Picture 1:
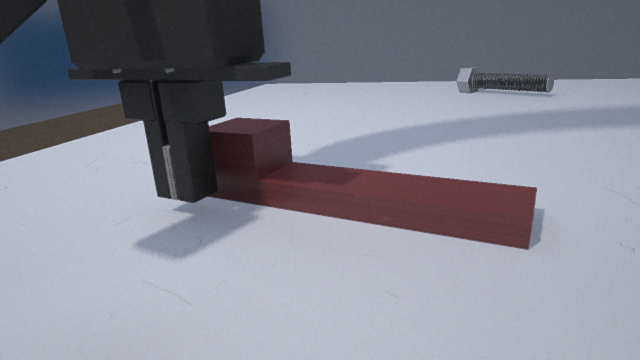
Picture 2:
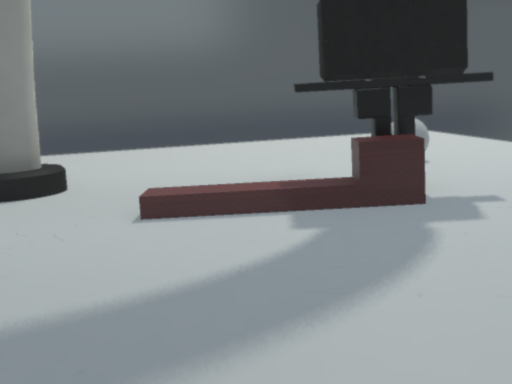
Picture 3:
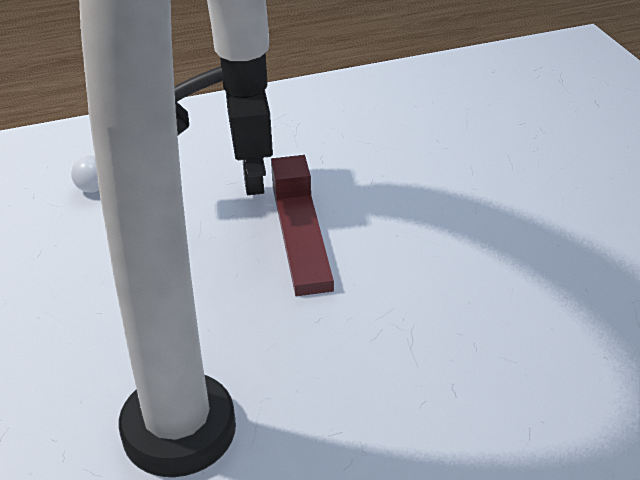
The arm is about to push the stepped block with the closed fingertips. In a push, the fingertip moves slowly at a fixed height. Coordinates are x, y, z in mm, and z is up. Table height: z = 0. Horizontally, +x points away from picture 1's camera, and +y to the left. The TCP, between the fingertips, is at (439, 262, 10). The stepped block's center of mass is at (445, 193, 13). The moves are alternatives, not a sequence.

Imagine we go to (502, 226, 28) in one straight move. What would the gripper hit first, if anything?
The stepped block

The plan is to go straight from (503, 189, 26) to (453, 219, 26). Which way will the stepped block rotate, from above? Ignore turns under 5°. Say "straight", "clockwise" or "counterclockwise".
counterclockwise

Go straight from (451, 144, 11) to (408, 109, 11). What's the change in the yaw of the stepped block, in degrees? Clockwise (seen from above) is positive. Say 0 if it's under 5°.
10
